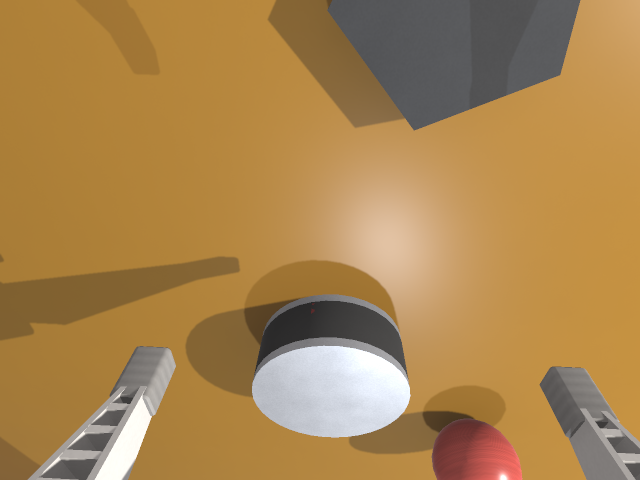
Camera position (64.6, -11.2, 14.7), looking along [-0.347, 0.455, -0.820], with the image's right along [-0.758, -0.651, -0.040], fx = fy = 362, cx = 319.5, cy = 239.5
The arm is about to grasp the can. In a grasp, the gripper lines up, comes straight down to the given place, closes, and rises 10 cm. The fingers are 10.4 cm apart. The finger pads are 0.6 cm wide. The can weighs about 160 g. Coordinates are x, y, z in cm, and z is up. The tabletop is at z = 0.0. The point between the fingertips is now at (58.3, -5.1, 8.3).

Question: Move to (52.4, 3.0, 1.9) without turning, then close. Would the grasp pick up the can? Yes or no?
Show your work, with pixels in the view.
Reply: Open fingertips: (240, 371) and (417, 380)
Their height above the table: 1.9 cm
Way in: clear.
The fingers overlap it by 1.6 cm from their tips.
Width at the pads: 8.4 cm
Once gripped, the pads press on it head-on.
Weight: about 160 g
Center of mass: (330, 369), 0.6 cm horizontally from the middle of where it's gripped
The pads can hold that.
Answer: Yes
